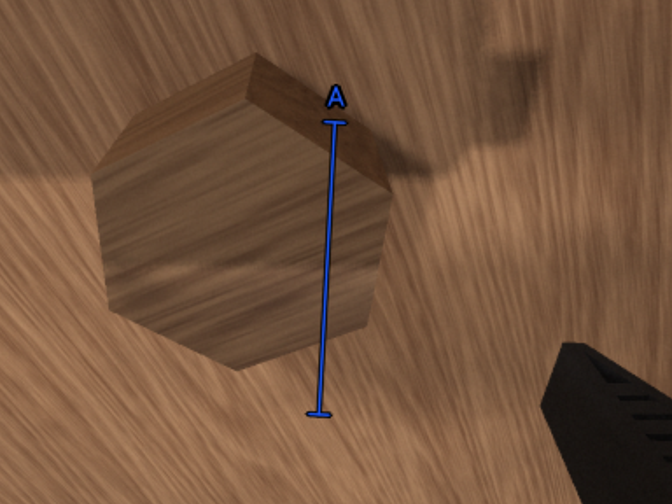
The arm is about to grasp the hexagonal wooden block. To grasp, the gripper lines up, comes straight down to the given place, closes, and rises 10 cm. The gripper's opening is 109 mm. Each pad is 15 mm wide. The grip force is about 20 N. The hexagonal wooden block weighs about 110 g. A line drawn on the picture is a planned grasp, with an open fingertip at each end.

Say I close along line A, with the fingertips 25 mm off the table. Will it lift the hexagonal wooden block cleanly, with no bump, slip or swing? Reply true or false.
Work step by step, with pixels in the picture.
Open fingertips: [334, 122] and [318, 414]
Way in: a finger hits the hexagonal wooden block at [305, 137].
Answer: false
